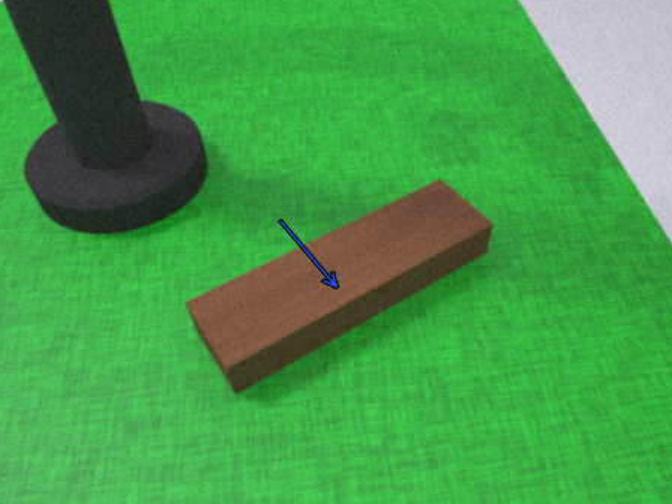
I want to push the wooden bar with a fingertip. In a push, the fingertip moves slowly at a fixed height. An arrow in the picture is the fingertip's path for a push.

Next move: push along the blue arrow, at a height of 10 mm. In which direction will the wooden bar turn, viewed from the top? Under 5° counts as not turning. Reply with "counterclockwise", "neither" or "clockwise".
counterclockwise
